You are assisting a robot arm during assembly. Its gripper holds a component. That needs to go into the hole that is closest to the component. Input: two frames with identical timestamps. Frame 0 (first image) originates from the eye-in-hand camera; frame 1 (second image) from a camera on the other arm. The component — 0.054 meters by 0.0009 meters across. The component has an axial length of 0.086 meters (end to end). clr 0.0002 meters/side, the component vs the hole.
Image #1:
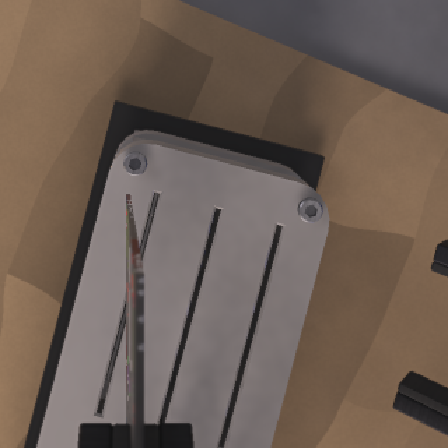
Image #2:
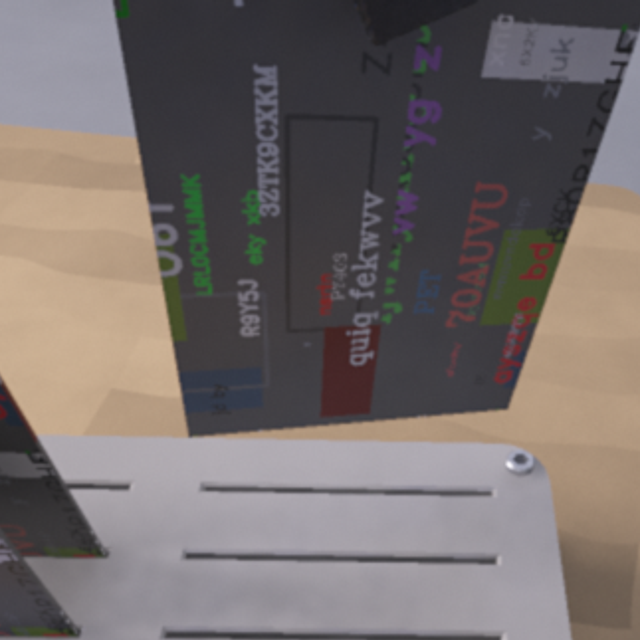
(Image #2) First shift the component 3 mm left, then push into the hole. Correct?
Not yet. Swing the component's rear end 7° left and 2° away from the camera, pivoting on its tip. Twist it 15° clockwise, as seen from its rear end. Then make that move, and push it straight in.
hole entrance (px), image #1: (128, 303)
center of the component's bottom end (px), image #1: (128, 323)
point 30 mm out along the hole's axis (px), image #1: (122, 359)
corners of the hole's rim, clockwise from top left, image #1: (153, 196), (158, 197), (102, 411), (97, 409)
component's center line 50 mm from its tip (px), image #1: (132, 419)
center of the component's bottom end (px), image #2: (357, 421)
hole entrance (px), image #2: (348, 489)
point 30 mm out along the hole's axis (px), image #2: (336, 370)
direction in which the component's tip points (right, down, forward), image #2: [-0.15, 0.61, 0.78]
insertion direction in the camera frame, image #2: [-0.02, 0.63, 0.77]
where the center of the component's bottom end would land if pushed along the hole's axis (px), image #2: (362, 489)
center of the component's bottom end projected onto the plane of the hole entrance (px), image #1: (131, 293)
